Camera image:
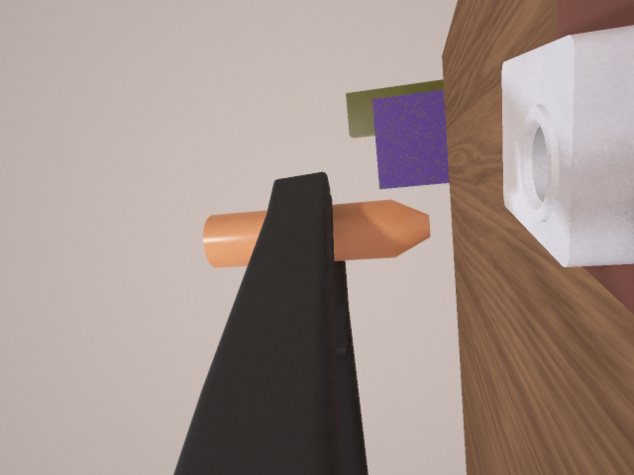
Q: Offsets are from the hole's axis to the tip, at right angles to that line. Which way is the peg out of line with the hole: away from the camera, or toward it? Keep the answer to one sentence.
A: It is out of line away from the camera.

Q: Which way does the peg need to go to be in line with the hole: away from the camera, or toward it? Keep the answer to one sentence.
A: It needs to go toward the camera.

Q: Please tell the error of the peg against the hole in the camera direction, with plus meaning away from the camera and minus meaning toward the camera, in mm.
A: +10.2 mm

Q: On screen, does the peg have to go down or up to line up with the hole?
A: Up

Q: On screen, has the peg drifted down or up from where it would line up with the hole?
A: Down

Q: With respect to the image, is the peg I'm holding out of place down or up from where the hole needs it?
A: down
